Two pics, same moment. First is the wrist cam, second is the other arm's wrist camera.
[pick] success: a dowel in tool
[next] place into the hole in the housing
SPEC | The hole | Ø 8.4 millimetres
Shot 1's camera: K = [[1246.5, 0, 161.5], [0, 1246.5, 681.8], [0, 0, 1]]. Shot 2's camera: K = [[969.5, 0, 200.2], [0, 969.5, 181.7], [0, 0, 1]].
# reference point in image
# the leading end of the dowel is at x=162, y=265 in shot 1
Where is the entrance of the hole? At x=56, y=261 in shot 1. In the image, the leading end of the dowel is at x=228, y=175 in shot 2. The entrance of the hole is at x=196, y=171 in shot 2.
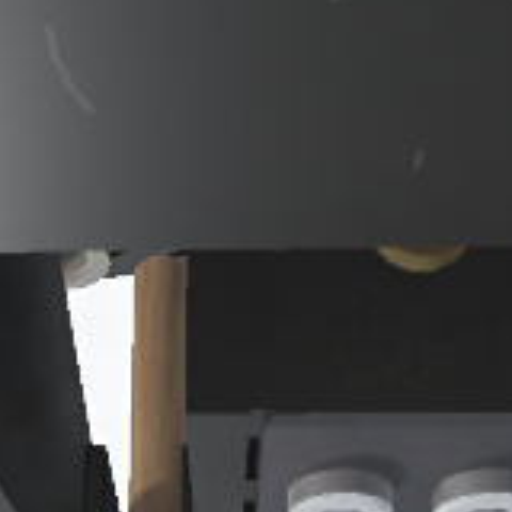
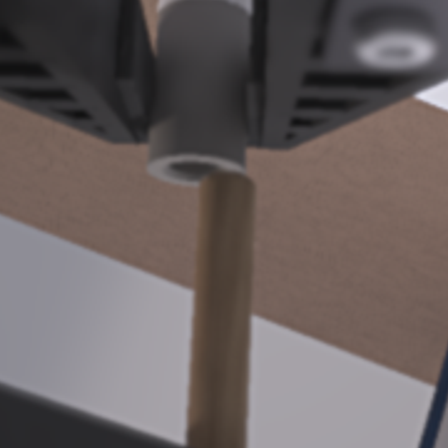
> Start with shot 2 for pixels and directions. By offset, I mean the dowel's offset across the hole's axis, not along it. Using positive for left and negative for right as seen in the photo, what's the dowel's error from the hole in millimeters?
-4.4 mm

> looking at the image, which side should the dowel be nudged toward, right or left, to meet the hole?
left

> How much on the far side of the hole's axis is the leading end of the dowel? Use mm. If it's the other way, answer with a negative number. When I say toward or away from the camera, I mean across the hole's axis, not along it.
-15.9

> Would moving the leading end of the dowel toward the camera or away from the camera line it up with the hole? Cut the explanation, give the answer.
away
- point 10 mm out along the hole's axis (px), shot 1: x=53, y=328
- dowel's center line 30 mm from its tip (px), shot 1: x=158, y=484
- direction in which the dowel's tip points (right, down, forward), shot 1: [0.02, -0.97, 0.24]
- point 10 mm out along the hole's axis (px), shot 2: x=192, y=238
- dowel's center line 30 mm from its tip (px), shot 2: x=217, y=413
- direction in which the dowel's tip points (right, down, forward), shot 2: [0.05, -0.95, 0.29]
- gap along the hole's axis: 5.4 mm
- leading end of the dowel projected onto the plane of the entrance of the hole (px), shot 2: x=230, y=136
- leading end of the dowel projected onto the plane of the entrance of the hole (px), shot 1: x=163, y=228

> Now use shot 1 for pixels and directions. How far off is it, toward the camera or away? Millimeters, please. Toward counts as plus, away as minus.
+8.7 mm
